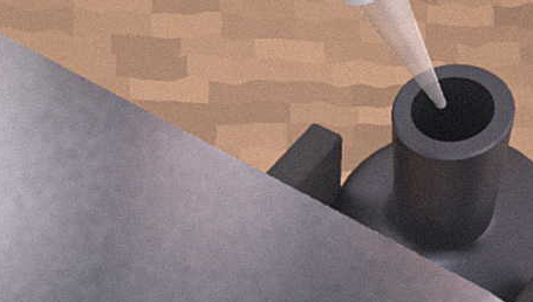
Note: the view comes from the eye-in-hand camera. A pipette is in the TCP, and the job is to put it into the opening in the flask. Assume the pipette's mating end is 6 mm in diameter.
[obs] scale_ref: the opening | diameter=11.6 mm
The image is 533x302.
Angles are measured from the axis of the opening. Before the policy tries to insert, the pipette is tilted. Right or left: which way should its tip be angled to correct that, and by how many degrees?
Left, 18 degrees

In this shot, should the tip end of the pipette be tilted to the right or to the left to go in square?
It should be tilted to the left.

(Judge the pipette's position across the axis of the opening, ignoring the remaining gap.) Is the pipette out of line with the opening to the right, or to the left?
left

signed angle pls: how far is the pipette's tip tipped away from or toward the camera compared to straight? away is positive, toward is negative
+6°
